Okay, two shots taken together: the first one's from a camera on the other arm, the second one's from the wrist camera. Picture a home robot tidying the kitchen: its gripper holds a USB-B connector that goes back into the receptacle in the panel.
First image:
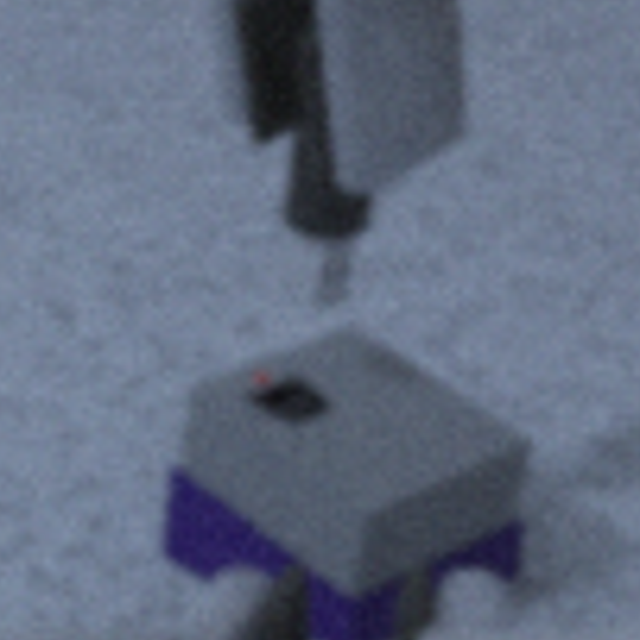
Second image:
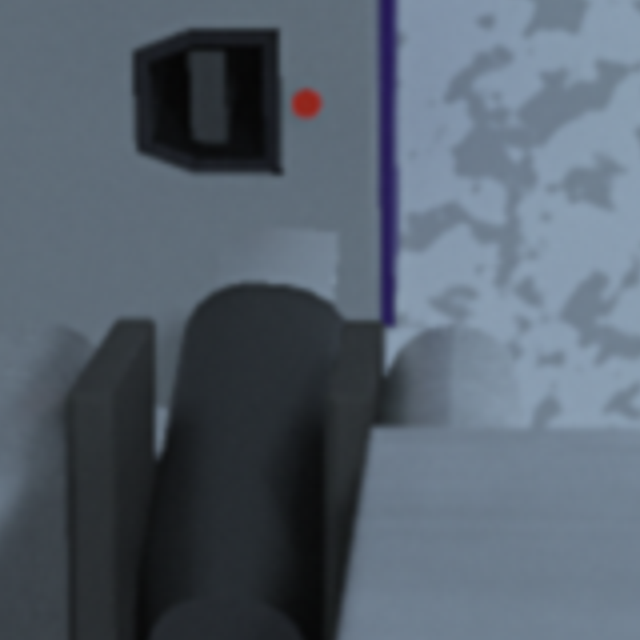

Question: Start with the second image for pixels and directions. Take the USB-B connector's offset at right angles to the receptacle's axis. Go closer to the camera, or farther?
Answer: Closer.
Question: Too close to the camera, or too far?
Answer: Too far.
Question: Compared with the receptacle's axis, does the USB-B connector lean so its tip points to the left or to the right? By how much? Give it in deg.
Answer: 0.3 degrees right
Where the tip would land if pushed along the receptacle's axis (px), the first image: (303, 371)
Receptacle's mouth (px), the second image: (207, 101)
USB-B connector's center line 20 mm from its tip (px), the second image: (258, 429)
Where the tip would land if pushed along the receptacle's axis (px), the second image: (288, 199)
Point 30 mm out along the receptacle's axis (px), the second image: (169, 303)
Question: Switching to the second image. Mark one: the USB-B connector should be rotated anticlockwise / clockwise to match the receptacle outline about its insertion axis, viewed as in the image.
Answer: anticlockwise
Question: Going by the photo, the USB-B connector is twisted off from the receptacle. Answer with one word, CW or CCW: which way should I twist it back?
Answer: CCW
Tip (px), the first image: (314, 296)
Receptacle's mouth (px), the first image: (292, 401)
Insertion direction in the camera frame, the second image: [0.01, -0.44, 0.90]
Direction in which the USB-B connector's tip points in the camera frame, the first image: [-0.17, 0.79, 0.59]
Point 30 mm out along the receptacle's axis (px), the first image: (319, 217)
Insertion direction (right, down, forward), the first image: [-0.17, 0.80, 0.58]
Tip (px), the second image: (278, 282)
